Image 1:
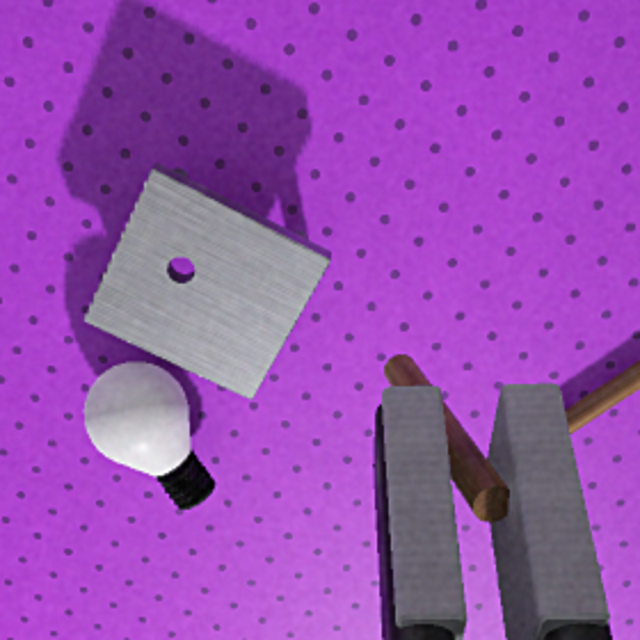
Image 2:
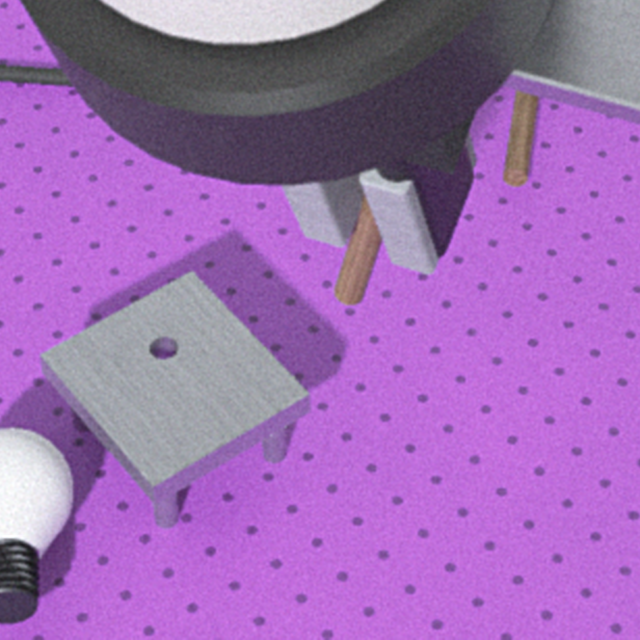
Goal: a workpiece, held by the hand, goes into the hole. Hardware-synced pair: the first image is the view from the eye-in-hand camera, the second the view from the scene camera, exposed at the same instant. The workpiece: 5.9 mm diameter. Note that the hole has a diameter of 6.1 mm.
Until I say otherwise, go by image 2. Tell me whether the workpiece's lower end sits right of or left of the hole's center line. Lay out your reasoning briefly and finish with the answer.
Leading end at (349, 292), hole at (163, 348)
Gap along the axis ≈ 41.4 mm
Pushed straight in, it lands at (349, 432)
Its miss has a component of 181.4 px right
Scale that way ≈ 4.95 px/mm
Offset = 181.4 / 4.95 = 36.6 mm
So: right
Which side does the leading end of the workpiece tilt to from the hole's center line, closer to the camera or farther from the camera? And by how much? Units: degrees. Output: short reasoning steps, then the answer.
Leading end at (349, 292)
20 mm back along its center line: (370, 227)
If it were straight, that would be at (348, 218)
The difference has a component of 7.7 px closer to the camera
At about 4.05 px/mm, that's 7.7 / 4.05 = 1.9 mm
Its back end leans asin(1.9 / 20) = 5° that way, so its leading end points farther from the camera
So: 5 degrees farther
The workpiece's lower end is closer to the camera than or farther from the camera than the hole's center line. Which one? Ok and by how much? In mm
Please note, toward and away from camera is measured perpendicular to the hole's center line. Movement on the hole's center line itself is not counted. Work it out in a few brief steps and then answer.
Image 2: leading end at (349, 292), hole at (163, 348)
Image 1: leading end at (399, 369), hole at (181, 270)
Let g be the gap along the axis, d the offset away from image 2's camera, and s the offset to the right in image 2
s ≈ 36.6 mm
In image 2 it looks 6.8 mm out along the axis: 0.65 g + 0.76 d - 0.05 s = 6.8
In image 1 it looks 2.3 mm out along the axis: 0.35 g - 0.59 d - 0.73 s = 2.3
Solving: g = 41.8 mm, d = -24.4 mm
So: 24.4 mm closer
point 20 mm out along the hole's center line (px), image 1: (168, 304)
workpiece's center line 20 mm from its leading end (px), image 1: (435, 420)
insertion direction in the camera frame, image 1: [0.04, -0.46, 0.89]
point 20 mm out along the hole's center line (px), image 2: (158, 282)
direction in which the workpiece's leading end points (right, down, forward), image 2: [-0.18, 0.67, 0.72]
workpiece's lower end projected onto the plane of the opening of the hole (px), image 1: (384, 287)
